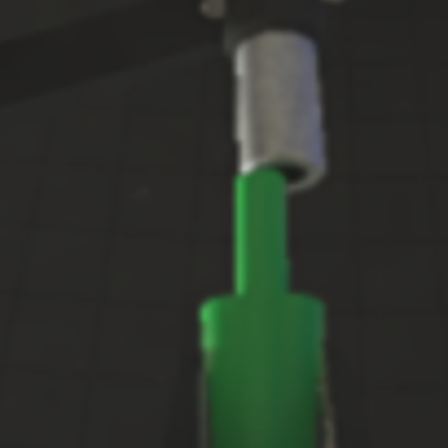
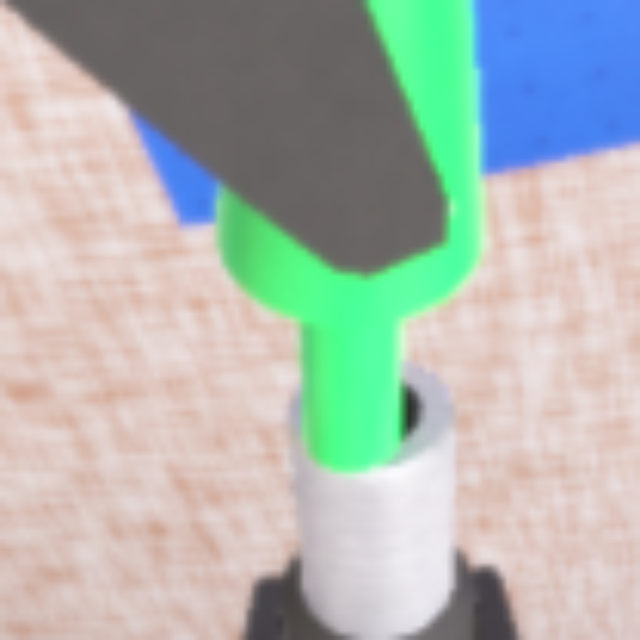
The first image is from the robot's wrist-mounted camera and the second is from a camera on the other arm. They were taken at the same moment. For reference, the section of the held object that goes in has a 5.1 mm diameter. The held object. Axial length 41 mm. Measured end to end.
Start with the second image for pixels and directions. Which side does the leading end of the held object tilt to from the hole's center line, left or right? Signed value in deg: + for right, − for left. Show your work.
Leading end at (350, 438)
10 mm back along its center line: (350, 310)
If it were straight, that would be at (343, 307)
The difference has a component of 6.5 px right
At about 20.66 px/mm, that's 6.5 / 20.66 = 0.3 mm
Its tail end leans asin(0.3 / 10) = 2° that way, so its leading end points left
Final answer: -2

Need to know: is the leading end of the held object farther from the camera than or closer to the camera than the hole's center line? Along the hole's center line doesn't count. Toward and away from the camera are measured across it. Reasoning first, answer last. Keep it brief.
The second image: leading end at (350, 438), hole at (370, 411)
The first image: leading end at (261, 177), hole at (283, 175)
Let g be the gap along the axis, d the offset away from the second image's camera, and s the offset to the right in the second image
s ≈ -1.1 mm
In the second image it looks -1.4 mm out along the axis: 0.66 g + 0.75 d + 0.01 s = -1.4
In the first image it looks 0.1 mm out along the axis: 0.9 g + 0.01 d + 0.43 s = 0.1
Solving: g = 0.7 mm, d = -2.4 mm
Final answer: closer

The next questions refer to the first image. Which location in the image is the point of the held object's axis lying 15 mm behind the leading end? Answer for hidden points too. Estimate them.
(262, 306)

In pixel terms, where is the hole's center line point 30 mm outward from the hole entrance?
(297, 437)

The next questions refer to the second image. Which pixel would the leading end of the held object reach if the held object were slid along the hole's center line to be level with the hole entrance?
(351, 446)

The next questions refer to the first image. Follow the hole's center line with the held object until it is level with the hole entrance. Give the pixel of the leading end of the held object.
(260, 172)
